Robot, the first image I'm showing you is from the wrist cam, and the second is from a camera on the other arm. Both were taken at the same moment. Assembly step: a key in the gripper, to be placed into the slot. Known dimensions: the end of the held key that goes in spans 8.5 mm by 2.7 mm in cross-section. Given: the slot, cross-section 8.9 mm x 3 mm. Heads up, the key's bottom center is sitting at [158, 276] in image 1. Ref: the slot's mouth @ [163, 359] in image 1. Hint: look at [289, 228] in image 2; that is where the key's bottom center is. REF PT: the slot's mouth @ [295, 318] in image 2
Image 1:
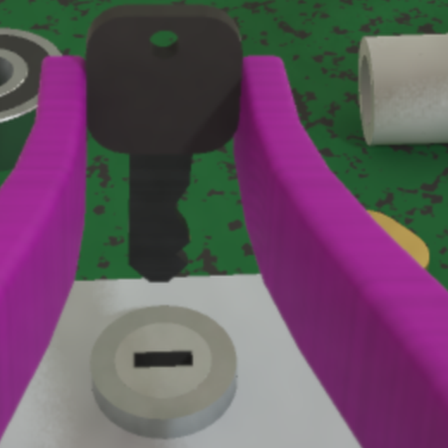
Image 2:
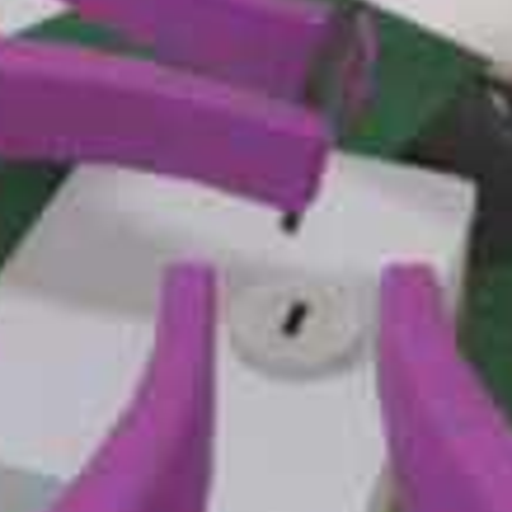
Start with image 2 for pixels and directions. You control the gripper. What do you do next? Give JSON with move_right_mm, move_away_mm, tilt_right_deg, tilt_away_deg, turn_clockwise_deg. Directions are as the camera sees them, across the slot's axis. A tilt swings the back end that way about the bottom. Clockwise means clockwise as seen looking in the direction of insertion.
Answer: {"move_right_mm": 1.9, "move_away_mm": -0.3, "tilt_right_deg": -7, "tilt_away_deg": 6, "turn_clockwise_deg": 1}
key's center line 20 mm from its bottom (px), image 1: [161, 153]
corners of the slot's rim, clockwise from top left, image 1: [133, 352], [192, 350], [193, 366], [133, 368]
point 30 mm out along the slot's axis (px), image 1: [153, 207]
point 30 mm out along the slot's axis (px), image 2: [306, 174]
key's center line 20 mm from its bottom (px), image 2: [311, 135]
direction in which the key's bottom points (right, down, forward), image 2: [-0.14, 0.72, 0.68]
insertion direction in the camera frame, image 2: [-0.03, 0.80, 0.61]
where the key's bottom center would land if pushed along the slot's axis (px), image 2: [283, 316]
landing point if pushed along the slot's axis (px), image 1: [164, 369]

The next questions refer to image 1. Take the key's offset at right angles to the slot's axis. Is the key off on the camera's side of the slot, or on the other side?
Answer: the camera's side

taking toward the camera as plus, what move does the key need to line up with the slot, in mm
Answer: -2 mm
